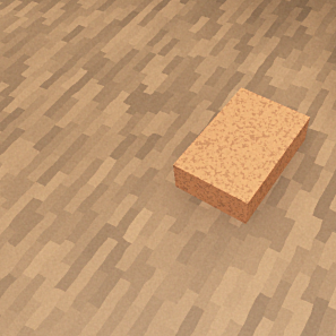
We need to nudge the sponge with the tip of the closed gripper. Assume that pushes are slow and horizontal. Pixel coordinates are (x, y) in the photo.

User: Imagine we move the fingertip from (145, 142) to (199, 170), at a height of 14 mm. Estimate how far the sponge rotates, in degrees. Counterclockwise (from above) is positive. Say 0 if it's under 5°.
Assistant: 14

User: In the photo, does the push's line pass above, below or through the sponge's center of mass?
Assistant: Below it

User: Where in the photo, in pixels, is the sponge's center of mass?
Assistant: (243, 151)

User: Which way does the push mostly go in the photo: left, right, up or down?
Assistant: right
